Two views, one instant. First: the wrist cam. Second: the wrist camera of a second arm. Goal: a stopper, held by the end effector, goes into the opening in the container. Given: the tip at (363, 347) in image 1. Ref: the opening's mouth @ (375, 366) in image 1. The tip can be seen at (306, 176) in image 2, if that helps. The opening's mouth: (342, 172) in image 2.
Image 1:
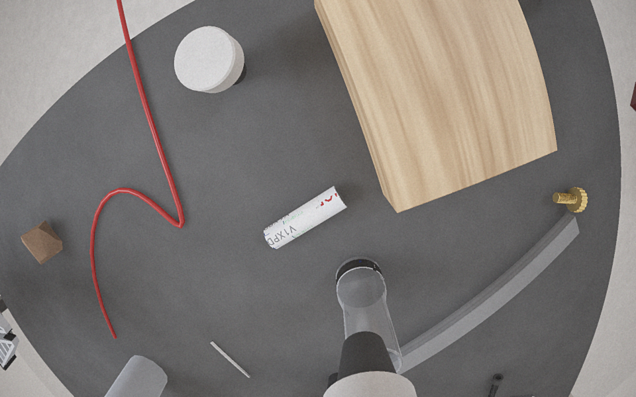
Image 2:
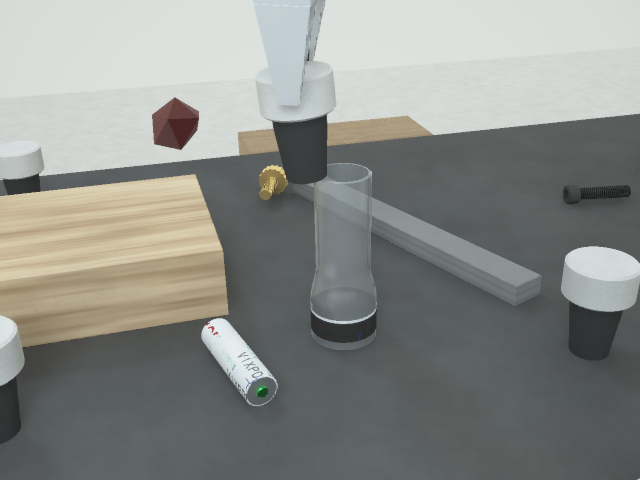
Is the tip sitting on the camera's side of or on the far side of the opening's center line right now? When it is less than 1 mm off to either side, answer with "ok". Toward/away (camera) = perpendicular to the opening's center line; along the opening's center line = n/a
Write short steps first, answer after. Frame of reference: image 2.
Image 2: tip at (306, 176), opening at (342, 172)
Image 1: tip at (363, 347), opening at (375, 366)
Let g be the gap along the axis, d the offset away from image 2's camera, and s the offset to the right in image 2
s ≈ -15.1 mm
In image 2 it looks -1.3 mm out along the axis: 0.94 g + 0.35 d + 0.01 s = -1.3
In image 1 it looks -3.5 mm across the axis (right is positive): 0.99 d - 0.15 s = -3.5
Solving: g = 0.9 mm, d = -5.8 mm
Final answer: Camera's side

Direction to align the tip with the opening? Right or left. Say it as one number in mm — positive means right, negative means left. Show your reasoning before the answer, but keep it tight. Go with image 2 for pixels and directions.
Tip at (306, 176), opening at (342, 172)
Gap along the axis ≈ 0.9 mm
Pushed straight in, it lands at (306, 178)
Its miss has a component of 36.1 px left
Scale that way ≈ 2.39 px/mm
Offset = 36.1 / 2.39 = 15.1 mm
Final answer: 15.1

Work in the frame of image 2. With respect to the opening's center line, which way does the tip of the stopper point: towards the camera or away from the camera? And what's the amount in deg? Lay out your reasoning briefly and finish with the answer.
If it were straight, the stopper would be seen about 69° from end-on
It's seen about 68° from end-on
Its back end leans 69 - 68 = 1° towards the camera, so its tip points away from the camera
Final answer: Away, 1 degree
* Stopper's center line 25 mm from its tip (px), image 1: (368, 392)
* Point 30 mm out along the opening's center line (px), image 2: (342, 102)
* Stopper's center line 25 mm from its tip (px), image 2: (299, 118)
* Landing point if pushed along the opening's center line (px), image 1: (363, 345)

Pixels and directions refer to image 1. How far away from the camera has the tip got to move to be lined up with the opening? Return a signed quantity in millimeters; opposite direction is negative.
15.7
